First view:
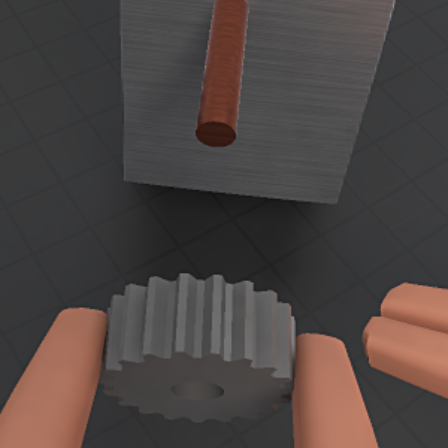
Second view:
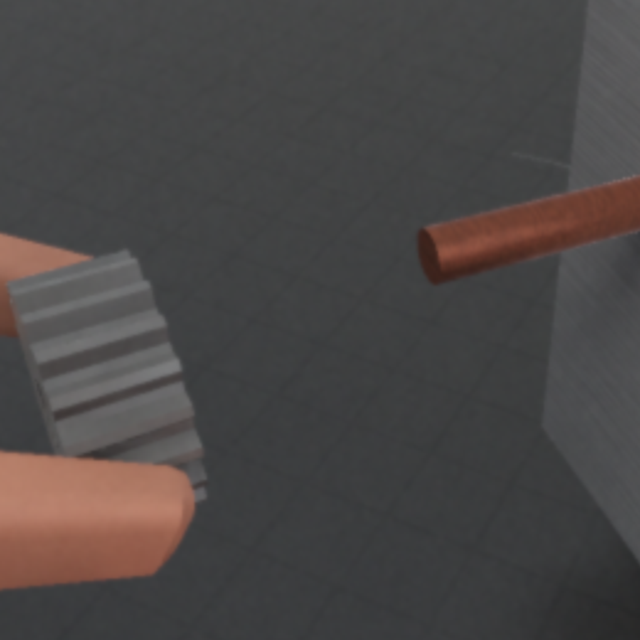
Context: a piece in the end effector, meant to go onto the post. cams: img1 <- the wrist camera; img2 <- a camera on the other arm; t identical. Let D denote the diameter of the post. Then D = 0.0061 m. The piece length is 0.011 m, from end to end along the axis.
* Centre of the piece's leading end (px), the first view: (200, 318)
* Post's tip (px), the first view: (215, 134)
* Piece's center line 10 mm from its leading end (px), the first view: (197, 386)
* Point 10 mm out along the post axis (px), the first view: (209, 188)
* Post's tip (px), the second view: (428, 256)
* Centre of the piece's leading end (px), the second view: (162, 376)
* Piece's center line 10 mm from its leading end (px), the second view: (53, 411)
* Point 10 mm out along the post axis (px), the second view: (335, 280)
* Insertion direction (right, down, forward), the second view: [0.89, -0.23, 0.40]
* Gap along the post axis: 27.8 mm
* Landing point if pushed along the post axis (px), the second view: (430, 303)
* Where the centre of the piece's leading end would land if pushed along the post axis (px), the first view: (218, 158)
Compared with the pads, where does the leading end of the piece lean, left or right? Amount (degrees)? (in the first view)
3.1° left
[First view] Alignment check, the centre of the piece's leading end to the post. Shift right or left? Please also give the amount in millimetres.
0.8 mm left
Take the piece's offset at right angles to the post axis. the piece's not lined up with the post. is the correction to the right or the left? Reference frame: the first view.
to the left
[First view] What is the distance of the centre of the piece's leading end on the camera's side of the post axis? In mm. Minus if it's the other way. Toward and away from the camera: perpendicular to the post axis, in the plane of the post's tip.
-5.6
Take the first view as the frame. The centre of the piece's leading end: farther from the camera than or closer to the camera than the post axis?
Farther
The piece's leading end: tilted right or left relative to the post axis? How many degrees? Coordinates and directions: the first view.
3.1° left
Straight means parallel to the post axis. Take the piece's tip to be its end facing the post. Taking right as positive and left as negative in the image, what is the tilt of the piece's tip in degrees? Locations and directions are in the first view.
-3.1°
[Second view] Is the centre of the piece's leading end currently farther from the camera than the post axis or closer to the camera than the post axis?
Farther
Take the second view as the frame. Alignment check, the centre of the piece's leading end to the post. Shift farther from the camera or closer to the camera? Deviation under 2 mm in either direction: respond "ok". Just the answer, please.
Closer
